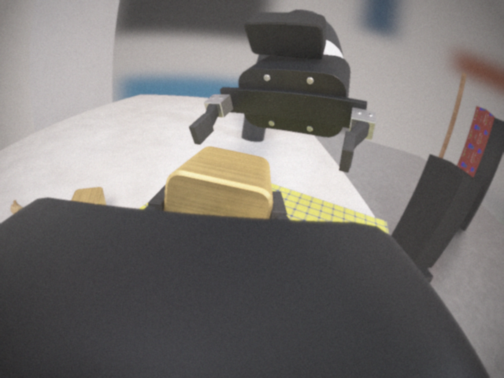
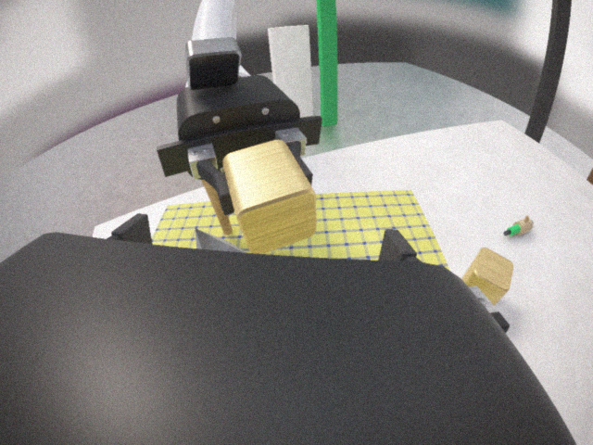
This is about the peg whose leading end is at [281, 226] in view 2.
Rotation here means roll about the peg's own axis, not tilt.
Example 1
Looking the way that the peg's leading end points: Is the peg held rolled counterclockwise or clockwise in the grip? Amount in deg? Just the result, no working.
Clockwise, 8 degrees

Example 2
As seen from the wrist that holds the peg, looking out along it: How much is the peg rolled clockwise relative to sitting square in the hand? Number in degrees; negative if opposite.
8

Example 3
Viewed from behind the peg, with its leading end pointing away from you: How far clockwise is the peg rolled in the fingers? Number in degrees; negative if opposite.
8

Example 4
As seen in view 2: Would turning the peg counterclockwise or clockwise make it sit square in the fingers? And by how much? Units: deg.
Clockwise, 8 degrees
